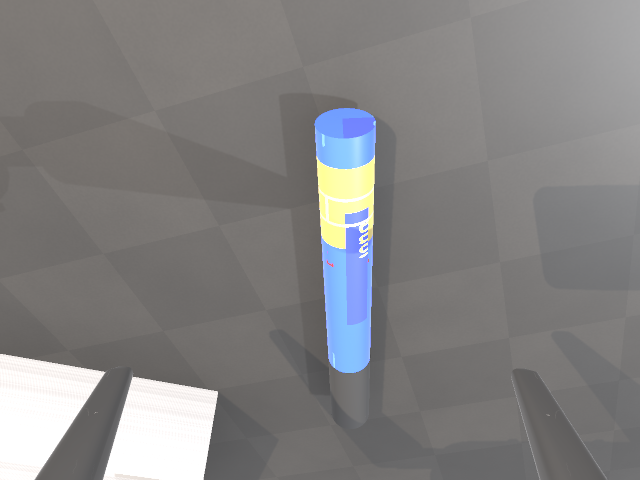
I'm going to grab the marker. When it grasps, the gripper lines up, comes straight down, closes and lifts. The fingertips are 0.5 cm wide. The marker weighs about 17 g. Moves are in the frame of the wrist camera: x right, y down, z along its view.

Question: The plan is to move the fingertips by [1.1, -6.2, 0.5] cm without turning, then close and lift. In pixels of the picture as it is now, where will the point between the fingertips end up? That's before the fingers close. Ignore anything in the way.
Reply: [362, 133]

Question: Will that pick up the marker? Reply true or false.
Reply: true

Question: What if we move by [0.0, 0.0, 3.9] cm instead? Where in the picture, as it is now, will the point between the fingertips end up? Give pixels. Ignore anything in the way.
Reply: [321, 342]

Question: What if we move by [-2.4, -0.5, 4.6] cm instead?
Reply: [250, 323]

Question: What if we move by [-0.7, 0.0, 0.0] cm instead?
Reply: [294, 371]
